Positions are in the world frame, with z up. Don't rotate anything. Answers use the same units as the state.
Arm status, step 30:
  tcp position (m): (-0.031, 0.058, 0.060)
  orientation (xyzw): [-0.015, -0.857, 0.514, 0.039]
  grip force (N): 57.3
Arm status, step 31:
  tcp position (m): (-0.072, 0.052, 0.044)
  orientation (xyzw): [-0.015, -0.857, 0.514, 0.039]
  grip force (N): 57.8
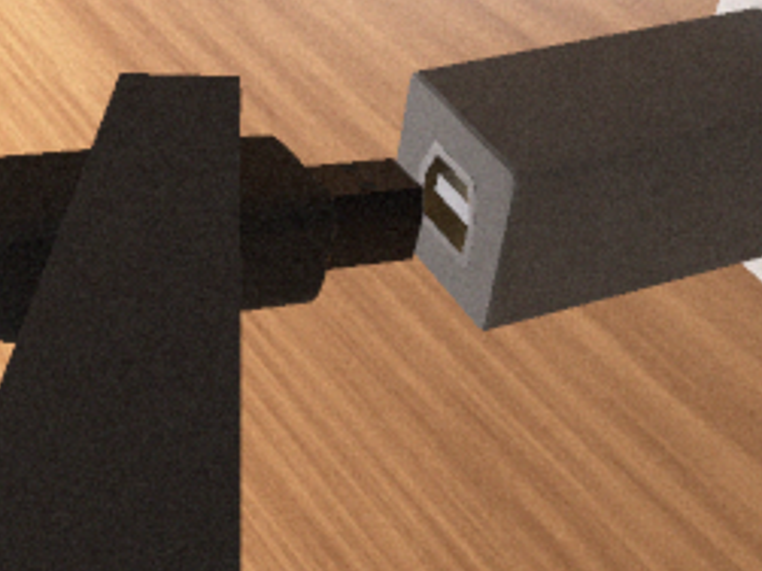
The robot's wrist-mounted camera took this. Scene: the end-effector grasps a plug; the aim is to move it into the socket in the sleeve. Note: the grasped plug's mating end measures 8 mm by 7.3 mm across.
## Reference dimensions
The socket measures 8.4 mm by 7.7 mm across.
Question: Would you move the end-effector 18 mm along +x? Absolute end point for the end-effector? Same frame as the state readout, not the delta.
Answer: (-0.054, 0.052, 0.044)
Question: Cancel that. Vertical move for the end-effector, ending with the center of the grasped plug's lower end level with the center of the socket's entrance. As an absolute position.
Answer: (-0.072, 0.052, 0.037)
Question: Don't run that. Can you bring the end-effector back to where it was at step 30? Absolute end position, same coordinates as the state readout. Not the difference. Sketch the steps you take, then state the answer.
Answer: Now at (-0.072, 0.052, 0.044)
Move by (0.041, 0.006, 0.016)
x: -0.072 + 0.041 = -0.031
y: 0.052 + 0.006 = 0.058
z: 0.044 + 0.016 = 0.060
So: (-0.031, 0.058, 0.060)
